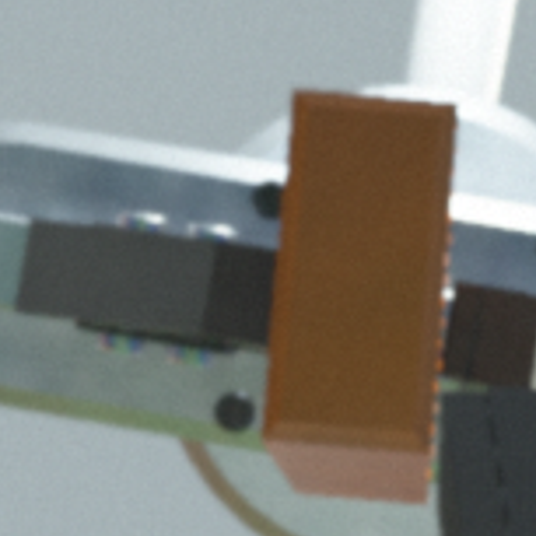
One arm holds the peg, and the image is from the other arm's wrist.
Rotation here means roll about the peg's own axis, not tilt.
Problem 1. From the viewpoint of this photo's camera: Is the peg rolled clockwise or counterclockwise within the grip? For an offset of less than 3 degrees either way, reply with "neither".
counterclockwise
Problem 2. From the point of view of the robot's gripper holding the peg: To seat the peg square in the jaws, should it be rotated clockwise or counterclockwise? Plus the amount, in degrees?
5 degrees counterclockwise
